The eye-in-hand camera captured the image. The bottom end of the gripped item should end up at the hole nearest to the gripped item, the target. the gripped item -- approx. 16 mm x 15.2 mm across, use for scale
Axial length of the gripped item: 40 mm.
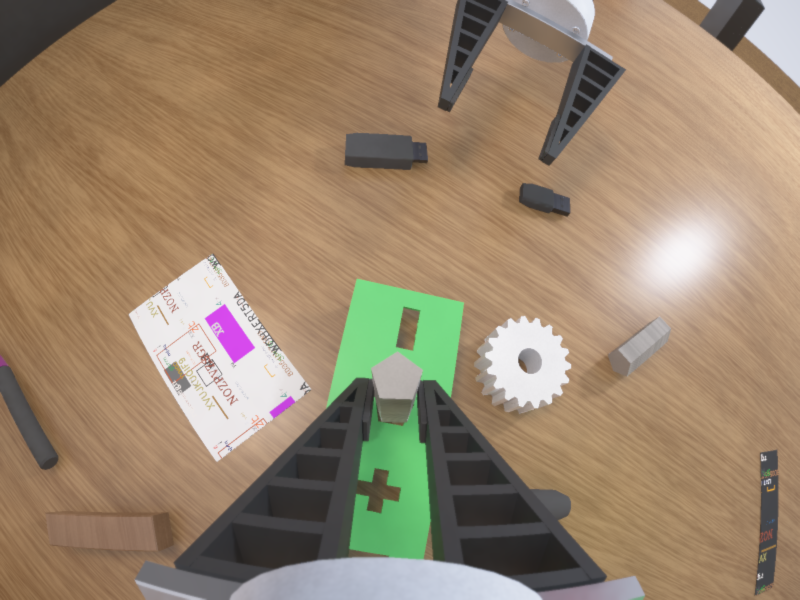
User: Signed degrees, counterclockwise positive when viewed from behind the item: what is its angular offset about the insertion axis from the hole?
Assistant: +8

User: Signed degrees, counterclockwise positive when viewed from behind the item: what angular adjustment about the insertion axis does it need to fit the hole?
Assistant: -8

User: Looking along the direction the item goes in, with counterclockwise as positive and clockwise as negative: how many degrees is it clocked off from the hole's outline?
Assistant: 8°

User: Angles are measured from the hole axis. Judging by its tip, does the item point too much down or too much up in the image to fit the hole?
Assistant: down

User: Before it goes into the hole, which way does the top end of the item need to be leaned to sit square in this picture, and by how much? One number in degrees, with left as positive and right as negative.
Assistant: -6°

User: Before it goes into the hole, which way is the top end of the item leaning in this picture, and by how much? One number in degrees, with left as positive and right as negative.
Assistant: 6°

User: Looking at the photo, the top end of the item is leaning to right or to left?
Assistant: left
